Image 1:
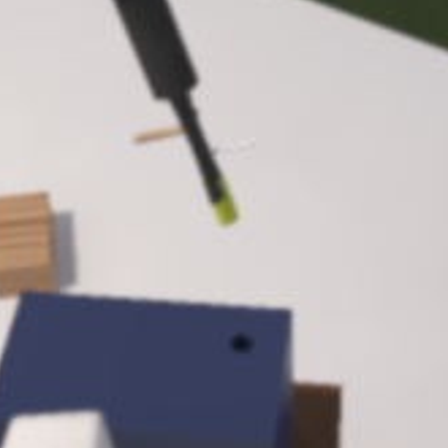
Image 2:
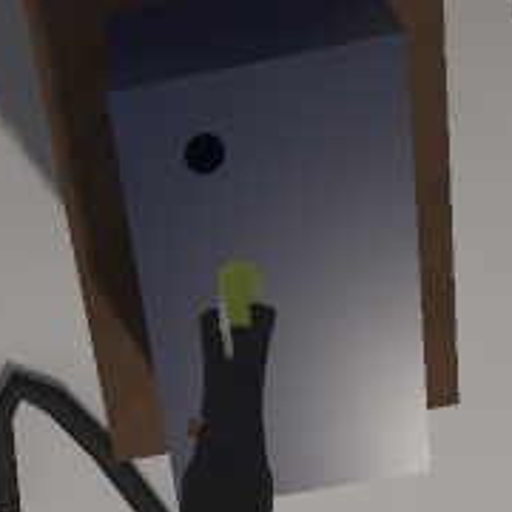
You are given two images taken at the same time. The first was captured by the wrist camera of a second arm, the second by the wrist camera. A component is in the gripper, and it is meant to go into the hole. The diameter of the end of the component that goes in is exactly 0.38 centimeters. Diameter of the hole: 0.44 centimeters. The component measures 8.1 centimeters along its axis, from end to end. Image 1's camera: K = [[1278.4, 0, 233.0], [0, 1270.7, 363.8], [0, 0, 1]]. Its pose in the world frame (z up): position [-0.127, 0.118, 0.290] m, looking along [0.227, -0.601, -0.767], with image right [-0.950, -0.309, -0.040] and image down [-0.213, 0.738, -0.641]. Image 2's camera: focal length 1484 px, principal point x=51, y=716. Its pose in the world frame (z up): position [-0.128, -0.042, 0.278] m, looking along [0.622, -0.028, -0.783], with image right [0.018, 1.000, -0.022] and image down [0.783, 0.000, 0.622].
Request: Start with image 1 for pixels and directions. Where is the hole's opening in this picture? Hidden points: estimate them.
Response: x=242, y=342
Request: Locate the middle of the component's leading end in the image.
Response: x=229, y=219
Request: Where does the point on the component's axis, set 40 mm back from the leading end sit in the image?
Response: x=141, y=3
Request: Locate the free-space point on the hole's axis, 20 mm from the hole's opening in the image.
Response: x=238, y=268
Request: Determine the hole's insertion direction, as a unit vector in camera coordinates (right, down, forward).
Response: [0.04, 0.64, 0.77]
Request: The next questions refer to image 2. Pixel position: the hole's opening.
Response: x=204, y=154
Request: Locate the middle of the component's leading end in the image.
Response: x=240, y=275
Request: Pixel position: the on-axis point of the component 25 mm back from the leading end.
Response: x=227, y=477
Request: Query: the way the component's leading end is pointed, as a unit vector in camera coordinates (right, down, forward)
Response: [0.11, -0.84, 0.53]
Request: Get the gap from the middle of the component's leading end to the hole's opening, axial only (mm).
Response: 33.1 mm
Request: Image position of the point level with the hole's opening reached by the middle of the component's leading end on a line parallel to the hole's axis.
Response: x=217, y=160
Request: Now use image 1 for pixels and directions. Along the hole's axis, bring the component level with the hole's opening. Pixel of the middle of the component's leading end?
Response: x=236, y=347
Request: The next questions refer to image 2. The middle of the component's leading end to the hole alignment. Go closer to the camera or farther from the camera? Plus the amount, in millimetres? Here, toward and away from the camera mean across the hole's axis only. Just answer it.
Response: Closer, 1.0 mm
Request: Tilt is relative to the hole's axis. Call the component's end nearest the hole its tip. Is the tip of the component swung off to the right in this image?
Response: Yes.
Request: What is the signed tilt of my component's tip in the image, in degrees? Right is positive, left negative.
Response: 10°
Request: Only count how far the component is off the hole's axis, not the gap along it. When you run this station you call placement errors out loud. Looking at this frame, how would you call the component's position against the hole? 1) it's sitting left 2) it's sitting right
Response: 2
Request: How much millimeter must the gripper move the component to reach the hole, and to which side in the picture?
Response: 1.2 mm to the left
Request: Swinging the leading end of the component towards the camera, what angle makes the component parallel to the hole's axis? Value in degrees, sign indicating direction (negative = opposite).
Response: -18
